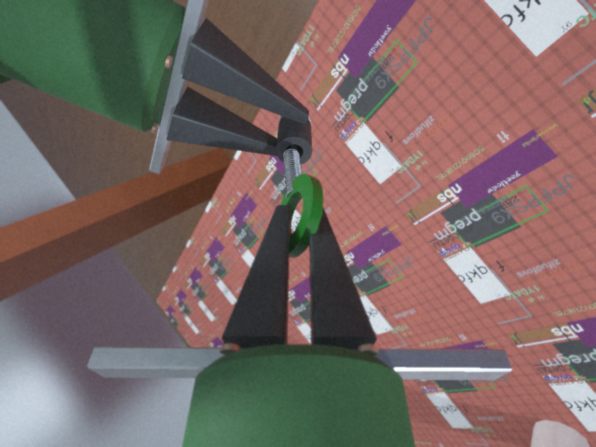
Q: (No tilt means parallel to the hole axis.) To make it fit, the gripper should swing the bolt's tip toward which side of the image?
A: Right
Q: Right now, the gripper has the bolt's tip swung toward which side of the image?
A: Left
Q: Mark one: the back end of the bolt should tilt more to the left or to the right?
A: left
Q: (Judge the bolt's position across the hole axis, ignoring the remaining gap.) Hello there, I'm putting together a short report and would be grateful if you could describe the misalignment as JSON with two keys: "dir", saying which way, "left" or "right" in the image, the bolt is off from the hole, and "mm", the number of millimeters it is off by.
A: {"dir": "left", "mm": 1.5}
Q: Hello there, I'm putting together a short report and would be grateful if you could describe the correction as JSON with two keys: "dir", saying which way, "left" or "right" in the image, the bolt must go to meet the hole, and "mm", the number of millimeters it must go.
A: {"dir": "right", "mm": 1.5}
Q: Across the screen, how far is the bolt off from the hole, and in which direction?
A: 1.5 mm to the left
